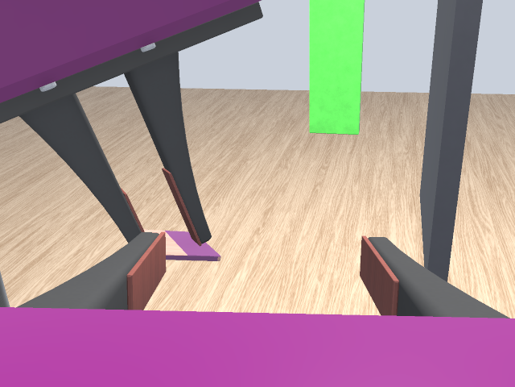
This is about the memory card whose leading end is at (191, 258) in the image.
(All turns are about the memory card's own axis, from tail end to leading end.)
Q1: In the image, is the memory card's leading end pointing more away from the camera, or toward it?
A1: Toward
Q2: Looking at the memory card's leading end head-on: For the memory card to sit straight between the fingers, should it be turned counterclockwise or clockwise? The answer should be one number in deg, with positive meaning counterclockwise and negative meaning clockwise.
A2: 32
